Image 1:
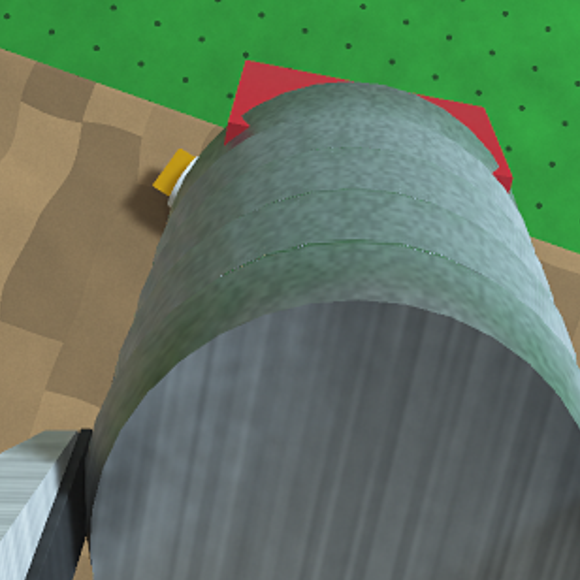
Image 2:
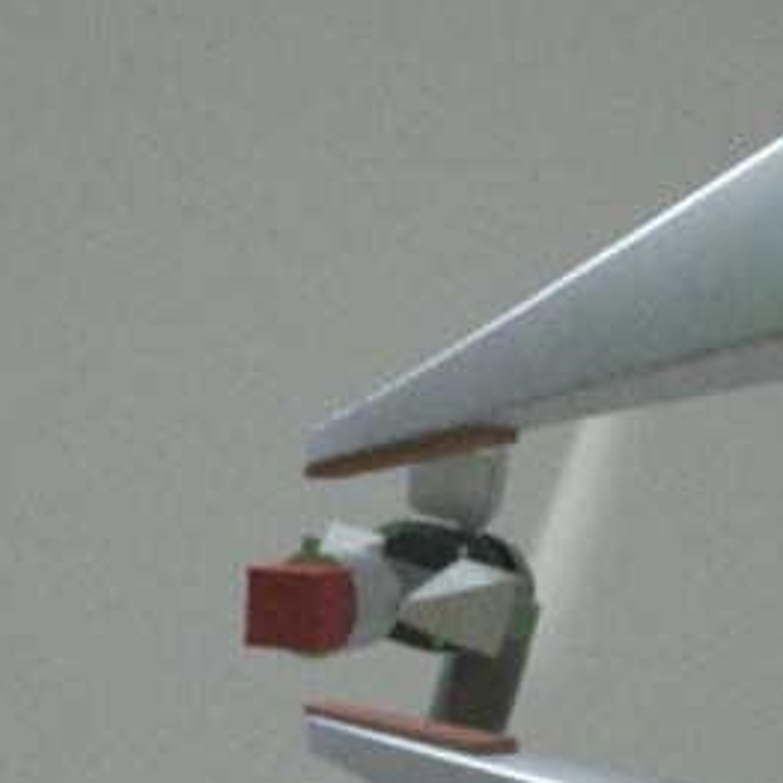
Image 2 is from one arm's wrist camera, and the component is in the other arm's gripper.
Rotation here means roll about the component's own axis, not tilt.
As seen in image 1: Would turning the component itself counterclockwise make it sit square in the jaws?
Yes
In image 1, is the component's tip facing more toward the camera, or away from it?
Away
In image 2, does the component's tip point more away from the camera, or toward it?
Toward
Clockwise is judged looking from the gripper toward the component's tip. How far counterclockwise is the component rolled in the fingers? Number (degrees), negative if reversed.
-12
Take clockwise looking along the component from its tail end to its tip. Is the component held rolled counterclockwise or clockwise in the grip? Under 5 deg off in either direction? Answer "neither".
Clockwise
